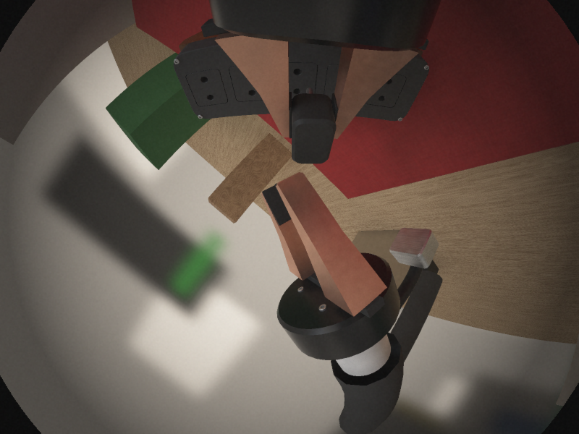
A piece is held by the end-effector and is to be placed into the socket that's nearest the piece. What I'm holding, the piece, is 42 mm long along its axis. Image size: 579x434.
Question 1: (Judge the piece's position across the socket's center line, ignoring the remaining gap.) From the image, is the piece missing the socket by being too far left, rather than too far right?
No
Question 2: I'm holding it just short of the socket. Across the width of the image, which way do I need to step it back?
To the left.
